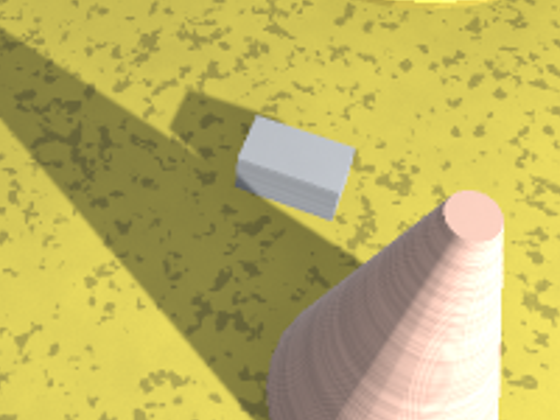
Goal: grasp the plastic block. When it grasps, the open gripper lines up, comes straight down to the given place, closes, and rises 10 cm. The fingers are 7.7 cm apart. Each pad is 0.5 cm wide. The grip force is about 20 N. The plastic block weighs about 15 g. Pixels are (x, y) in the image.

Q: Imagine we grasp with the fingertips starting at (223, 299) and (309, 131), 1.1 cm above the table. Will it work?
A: Yes
